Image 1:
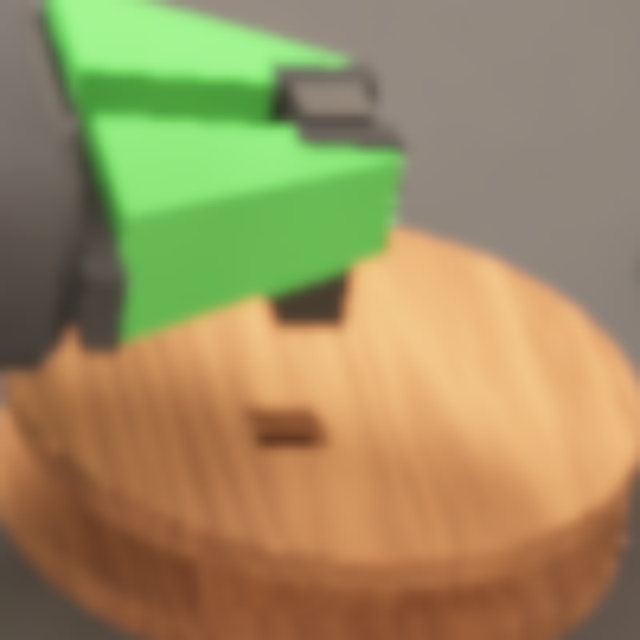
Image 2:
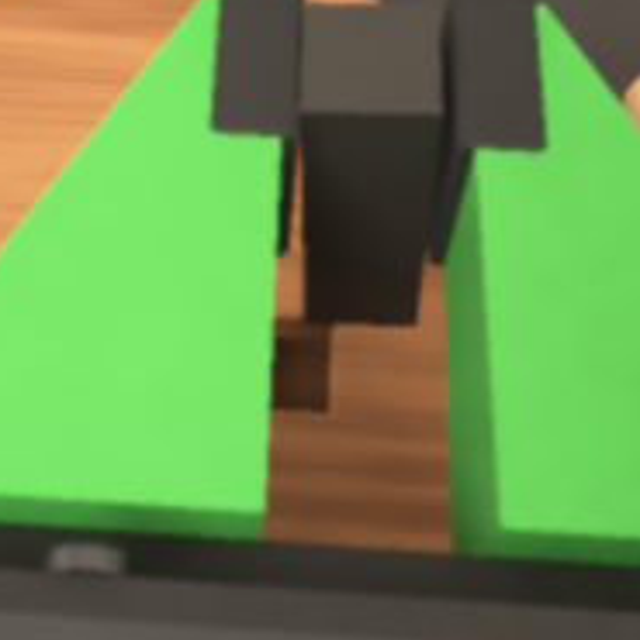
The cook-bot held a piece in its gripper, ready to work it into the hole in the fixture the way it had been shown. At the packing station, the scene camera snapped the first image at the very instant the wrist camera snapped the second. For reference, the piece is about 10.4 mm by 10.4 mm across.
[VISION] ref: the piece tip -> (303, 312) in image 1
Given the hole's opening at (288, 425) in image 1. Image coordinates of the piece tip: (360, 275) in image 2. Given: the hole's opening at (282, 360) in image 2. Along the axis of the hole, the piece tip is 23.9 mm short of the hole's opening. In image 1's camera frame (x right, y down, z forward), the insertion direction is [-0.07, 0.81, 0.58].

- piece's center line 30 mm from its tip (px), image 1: (329, 126)
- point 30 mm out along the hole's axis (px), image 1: (315, 254)
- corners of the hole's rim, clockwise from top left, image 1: (246, 405), (316, 405), (330, 445), (259, 445)
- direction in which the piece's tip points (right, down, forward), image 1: [-0.07, 0.84, 0.53]
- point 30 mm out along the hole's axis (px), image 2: (296, 219)
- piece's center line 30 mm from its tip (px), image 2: (369, 90)
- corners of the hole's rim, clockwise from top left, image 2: (234, 312), (333, 318), (331, 411), (229, 404)
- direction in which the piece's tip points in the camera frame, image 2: [0.06, 0.61, 0.79]
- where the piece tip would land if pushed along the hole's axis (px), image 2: (340, 382)
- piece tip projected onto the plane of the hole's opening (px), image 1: (282, 448)
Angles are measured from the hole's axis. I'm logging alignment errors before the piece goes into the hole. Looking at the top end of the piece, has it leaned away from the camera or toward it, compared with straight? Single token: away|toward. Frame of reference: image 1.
away
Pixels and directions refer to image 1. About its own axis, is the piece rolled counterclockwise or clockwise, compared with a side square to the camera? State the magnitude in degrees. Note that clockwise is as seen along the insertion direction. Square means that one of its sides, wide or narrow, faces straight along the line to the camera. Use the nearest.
Can't tell exactly from this view: somewhere between 9° clockwise and 31° counterclockwise. I'd look again from closer, or from another side.
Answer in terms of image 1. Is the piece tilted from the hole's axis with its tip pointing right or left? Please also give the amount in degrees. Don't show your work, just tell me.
right, 1°
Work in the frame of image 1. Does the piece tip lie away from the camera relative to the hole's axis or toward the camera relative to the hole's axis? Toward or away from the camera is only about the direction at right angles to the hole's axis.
toward
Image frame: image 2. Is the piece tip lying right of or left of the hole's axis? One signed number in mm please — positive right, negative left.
6.5
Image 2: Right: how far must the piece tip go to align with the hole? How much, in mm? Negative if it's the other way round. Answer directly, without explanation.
-6.5
